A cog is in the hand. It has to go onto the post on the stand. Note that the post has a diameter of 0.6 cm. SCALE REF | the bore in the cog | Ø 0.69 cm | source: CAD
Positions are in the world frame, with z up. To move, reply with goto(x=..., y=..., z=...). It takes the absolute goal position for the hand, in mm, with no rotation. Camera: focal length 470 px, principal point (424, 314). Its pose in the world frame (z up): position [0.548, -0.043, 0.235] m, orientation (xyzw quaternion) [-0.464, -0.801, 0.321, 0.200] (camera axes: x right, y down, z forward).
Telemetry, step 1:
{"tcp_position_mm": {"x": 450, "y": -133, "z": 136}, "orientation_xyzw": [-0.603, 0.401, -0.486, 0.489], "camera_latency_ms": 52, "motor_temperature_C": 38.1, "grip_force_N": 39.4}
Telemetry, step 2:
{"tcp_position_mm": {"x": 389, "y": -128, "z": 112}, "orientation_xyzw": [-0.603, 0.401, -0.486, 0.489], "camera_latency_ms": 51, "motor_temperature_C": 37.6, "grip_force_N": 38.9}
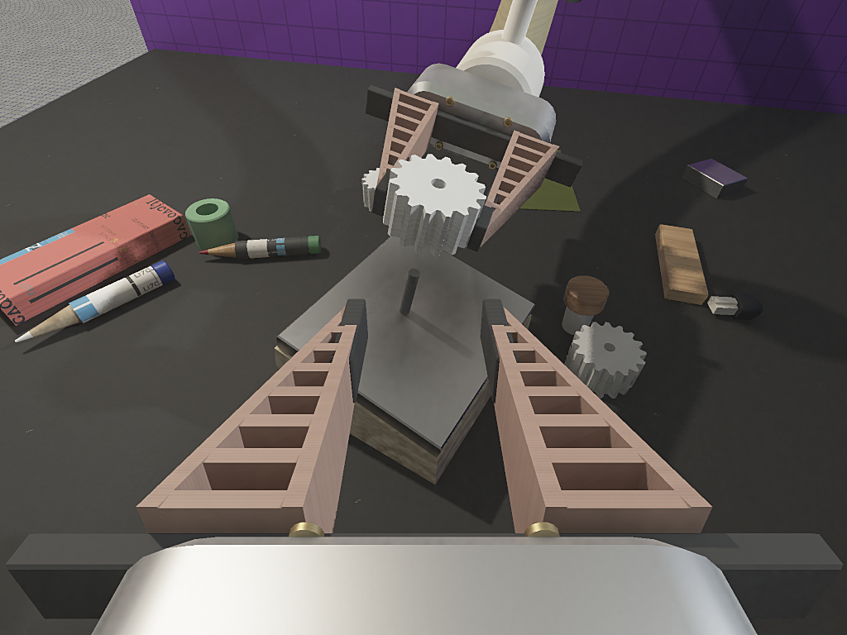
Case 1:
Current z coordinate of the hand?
112
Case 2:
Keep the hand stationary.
goto(x=389, y=-128, z=112)
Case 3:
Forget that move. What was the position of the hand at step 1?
{"x": 450, "y": -133, "z": 136}
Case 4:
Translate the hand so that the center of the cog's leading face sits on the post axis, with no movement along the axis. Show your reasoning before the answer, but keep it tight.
Now at {"x": 389, "y": -128, "z": 112}
Move by {"x": 3, "y": 1, "z": 0}
x: 389 + 3 = 392
y: -128 + 1 = -127
z: 112 + 0 = 112
Answer: goto(x=392, y=-127, z=112)
